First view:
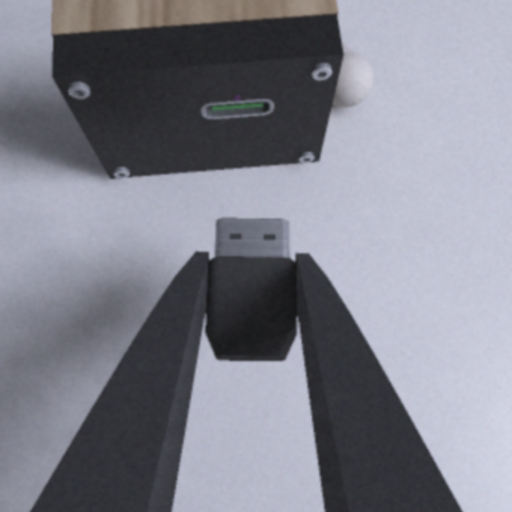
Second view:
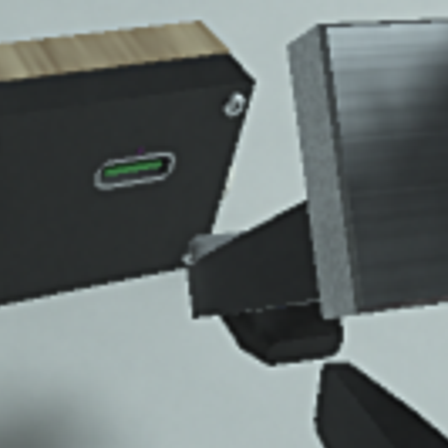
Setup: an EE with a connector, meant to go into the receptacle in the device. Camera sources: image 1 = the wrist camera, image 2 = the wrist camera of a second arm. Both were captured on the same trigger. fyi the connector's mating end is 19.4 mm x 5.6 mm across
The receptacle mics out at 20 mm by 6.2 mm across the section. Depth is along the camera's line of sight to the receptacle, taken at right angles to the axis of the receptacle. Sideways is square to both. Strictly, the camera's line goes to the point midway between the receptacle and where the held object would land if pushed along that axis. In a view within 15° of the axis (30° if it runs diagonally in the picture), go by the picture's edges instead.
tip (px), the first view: [252, 222]
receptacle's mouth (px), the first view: [237, 109]
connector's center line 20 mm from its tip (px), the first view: [251, 294]
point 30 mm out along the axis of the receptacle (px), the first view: [246, 199]
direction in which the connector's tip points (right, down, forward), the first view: [0.01, -0.93, 0.36]
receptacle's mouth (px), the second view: [135, 170]
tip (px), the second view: [228, 242]
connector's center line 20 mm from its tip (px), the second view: [268, 299]
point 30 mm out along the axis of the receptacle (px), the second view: [191, 245]
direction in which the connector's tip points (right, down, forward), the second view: [-0.29, -0.68, 0.67]
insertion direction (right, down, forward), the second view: [-0.38, -0.71, 0.59]
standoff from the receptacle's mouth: 0.041 m
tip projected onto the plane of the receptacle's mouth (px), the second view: [145, 136]
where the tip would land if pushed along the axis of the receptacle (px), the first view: [239, 89]

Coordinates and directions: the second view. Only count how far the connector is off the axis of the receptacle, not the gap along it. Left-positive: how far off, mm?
-7 mm

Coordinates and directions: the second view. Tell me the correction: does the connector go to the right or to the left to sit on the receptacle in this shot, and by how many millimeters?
To the left, 7 millimeters

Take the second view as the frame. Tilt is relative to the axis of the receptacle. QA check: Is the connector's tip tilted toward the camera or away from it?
The tip is tilted 7° away from the camera.

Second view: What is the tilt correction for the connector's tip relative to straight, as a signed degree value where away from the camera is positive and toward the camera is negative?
-7°

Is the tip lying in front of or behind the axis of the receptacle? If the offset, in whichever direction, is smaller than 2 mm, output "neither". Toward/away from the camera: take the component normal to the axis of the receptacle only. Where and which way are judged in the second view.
in front

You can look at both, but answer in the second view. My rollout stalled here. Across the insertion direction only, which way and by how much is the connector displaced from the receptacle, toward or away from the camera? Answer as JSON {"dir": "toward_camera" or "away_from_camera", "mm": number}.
{"dir": "toward_camera", "mm": 7}
